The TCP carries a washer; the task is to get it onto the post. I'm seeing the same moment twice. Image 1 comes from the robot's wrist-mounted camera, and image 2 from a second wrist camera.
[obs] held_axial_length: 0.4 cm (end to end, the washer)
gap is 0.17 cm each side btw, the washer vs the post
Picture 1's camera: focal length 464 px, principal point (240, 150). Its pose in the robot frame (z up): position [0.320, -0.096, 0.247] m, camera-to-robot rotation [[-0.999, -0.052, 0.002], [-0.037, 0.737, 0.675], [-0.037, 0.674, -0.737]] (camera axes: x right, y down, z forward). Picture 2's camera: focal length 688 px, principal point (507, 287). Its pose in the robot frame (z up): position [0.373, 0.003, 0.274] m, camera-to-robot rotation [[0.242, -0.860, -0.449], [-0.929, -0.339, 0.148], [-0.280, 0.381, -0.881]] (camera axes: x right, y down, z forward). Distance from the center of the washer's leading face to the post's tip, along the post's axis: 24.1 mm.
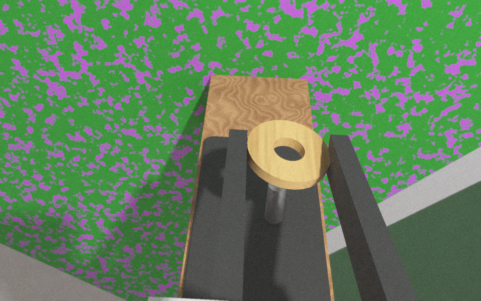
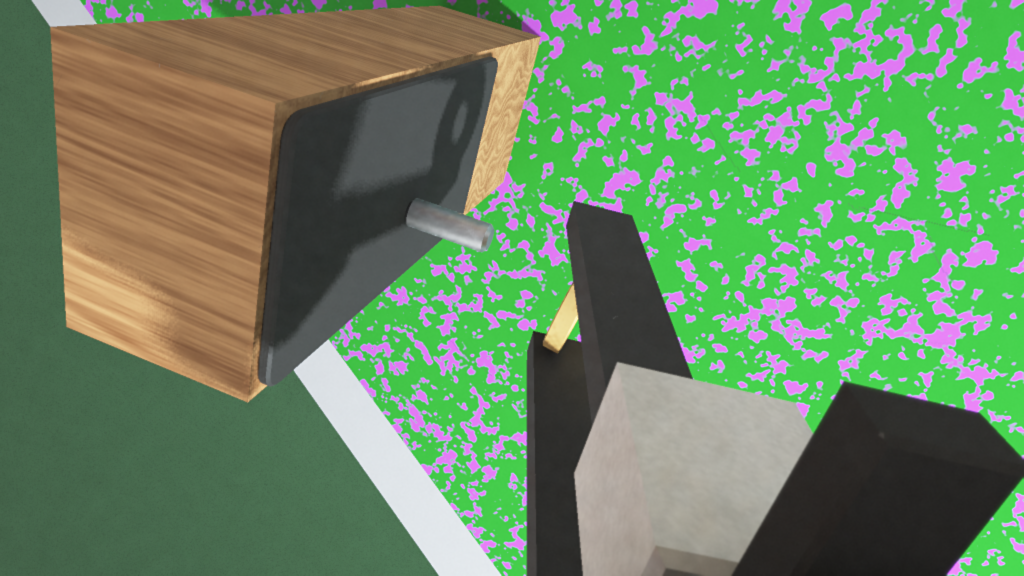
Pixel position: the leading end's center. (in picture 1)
(286, 157)
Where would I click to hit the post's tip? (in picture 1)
(278, 182)
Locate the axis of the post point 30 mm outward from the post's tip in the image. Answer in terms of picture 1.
(285, 124)
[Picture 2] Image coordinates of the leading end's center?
(571, 290)
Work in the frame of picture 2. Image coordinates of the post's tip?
(490, 239)
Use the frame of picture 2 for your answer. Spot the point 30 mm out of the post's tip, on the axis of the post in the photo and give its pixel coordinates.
(604, 280)
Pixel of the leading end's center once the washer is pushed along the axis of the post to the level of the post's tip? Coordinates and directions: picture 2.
(475, 255)
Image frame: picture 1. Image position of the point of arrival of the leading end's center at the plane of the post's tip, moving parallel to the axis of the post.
(279, 203)
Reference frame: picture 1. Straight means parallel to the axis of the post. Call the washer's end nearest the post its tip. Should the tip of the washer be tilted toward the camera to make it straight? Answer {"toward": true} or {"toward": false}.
{"toward": true}
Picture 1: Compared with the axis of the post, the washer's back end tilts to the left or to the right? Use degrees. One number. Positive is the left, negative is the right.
-8.1
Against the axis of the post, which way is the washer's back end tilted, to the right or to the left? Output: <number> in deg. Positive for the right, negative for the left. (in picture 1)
8.1
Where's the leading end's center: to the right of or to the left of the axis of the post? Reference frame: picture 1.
right
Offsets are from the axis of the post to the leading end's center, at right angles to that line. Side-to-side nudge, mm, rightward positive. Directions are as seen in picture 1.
-1.8 mm
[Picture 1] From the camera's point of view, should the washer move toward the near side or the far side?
Toward the far side.
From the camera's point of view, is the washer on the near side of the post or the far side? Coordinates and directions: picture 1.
The near side.
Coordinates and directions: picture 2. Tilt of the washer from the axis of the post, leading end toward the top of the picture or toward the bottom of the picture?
up
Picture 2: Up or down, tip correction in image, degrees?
Down 8.3°
